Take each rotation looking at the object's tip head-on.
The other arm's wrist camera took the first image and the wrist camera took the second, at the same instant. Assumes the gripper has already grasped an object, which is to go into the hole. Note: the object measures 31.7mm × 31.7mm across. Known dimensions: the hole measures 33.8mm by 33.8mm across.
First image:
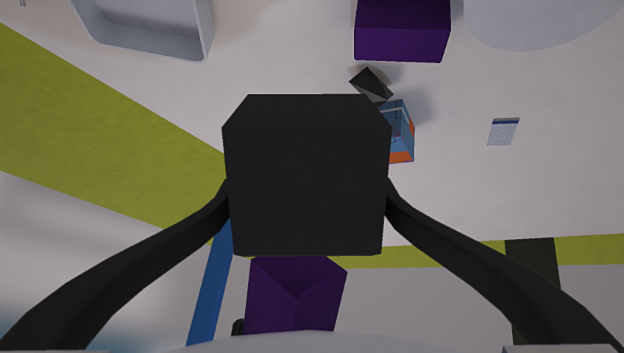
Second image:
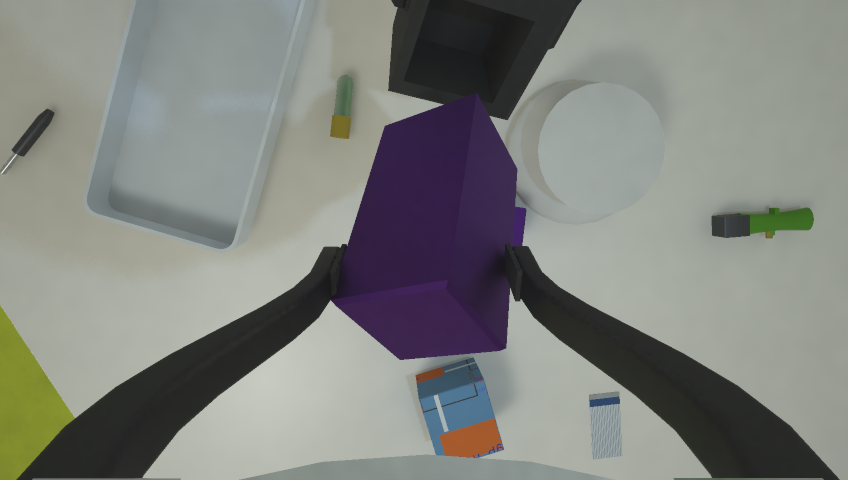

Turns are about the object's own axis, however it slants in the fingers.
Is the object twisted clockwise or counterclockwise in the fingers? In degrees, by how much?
29° clockwise
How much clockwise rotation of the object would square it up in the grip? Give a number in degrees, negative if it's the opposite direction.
-29
